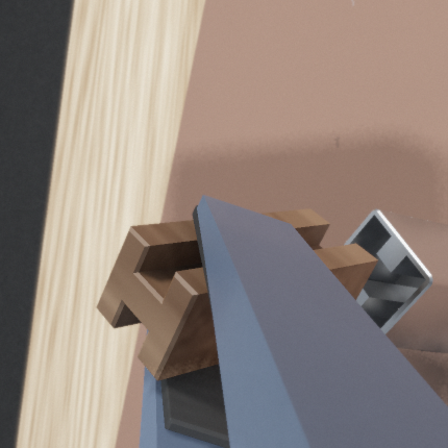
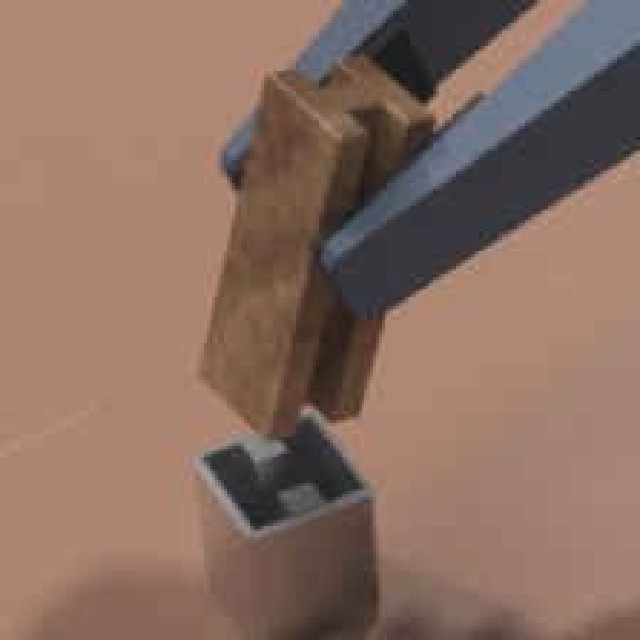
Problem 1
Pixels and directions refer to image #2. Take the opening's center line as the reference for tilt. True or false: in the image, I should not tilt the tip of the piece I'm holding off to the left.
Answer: True
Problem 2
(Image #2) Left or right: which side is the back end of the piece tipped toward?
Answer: Right
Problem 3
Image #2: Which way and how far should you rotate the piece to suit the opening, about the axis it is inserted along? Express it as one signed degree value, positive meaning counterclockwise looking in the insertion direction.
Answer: -10°
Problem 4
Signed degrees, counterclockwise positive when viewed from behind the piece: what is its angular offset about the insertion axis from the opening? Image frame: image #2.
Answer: +10
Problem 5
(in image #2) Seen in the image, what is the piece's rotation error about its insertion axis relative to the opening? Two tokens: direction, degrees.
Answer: anticlockwise 10
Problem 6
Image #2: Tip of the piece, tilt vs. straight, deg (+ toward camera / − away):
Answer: 5°
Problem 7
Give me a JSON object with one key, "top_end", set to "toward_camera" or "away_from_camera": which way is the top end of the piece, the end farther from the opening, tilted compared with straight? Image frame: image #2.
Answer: {"top_end": "away_from_camera"}
